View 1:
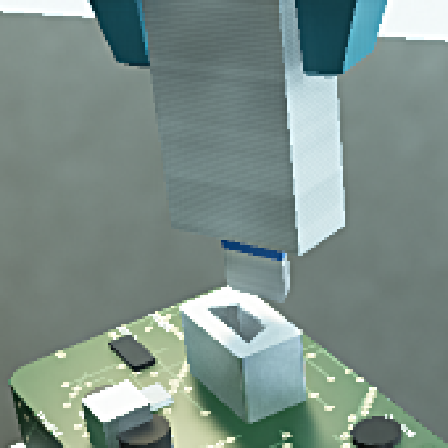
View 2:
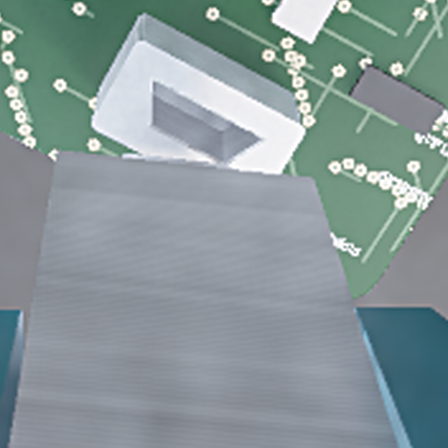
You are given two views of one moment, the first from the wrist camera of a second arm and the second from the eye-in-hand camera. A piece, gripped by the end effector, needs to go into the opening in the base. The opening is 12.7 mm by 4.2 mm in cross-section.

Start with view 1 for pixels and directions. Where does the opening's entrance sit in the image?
(238, 319)
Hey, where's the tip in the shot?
(262, 292)
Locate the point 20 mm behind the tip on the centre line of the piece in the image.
(250, 161)
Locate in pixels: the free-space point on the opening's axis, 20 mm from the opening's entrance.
(225, 194)
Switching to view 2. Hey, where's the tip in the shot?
(175, 171)
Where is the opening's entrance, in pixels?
(198, 127)
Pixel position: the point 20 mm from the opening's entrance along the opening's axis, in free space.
(200, 202)
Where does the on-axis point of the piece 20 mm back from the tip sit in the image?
(181, 265)
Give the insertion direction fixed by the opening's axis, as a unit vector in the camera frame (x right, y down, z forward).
[0.03, -0.30, 0.95]
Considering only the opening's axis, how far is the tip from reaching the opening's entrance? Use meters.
0.003 m
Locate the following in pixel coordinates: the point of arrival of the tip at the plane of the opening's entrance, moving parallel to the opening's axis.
(175, 160)
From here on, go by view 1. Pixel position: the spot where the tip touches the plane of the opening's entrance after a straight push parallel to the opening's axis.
(264, 310)
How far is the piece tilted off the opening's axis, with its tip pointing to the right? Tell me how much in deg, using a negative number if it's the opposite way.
0
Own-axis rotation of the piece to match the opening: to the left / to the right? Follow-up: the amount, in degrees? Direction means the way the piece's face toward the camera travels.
Left, 22°
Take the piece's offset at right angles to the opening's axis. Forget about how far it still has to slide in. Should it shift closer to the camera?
Yes
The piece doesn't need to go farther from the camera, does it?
No, it doesn't.
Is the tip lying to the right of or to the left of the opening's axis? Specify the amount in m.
Right, 0.004 m
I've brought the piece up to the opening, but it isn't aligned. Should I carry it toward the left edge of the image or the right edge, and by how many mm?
The left edge, 4 mm
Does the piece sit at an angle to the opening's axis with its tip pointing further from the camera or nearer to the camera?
Nearer
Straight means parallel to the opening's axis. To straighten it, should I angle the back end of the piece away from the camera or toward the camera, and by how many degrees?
Toward the camera, 3 degrees
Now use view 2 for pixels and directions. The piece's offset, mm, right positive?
-2 mm
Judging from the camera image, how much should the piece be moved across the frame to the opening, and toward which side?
2 mm toward the right
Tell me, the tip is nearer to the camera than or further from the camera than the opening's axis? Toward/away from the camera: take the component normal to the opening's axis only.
Further
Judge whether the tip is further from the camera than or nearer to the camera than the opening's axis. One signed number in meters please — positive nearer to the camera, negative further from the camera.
-0.004
